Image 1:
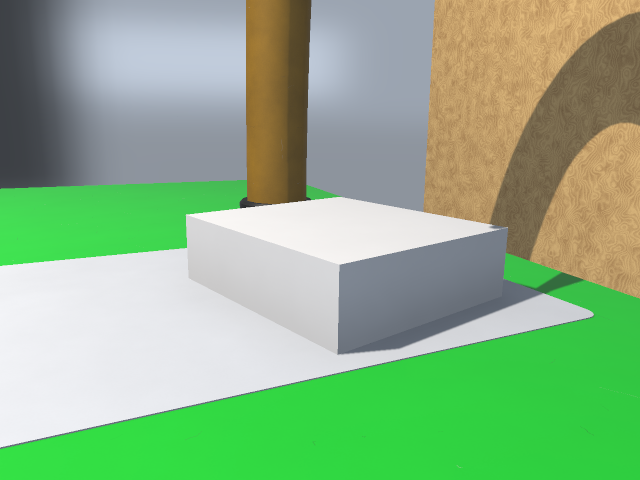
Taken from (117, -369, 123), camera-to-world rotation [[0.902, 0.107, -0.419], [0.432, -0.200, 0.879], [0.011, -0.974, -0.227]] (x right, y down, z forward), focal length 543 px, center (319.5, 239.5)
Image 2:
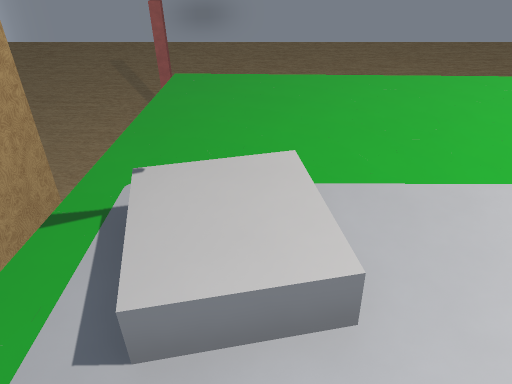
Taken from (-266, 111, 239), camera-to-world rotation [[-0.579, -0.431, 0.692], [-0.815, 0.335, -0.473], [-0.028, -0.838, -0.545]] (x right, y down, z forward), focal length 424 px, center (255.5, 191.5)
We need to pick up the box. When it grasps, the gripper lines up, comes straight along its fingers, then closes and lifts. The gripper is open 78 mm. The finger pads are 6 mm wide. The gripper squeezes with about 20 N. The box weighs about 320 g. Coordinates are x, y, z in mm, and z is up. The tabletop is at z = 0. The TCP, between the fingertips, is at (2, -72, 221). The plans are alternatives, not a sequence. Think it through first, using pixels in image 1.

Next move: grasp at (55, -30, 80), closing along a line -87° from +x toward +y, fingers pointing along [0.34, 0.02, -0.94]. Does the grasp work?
Open fingertips: (457, 195) and (474, 180)
Their height above the table: 80 mm
Way in: clear.
Between the pads: nothing. They close 32 mm short of it.
Answer: No

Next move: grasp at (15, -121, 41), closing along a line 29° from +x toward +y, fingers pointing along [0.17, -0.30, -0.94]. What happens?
Open fingertips: (271, 279) and (422, 277)
Their height above the table: 41 mm
Way in: clear.
The fingers overlap it by 10 mm from their tips.
They meet a corner or a slope.
That's too steep for friction to hold.
Answer: It slips out as the fingers close.
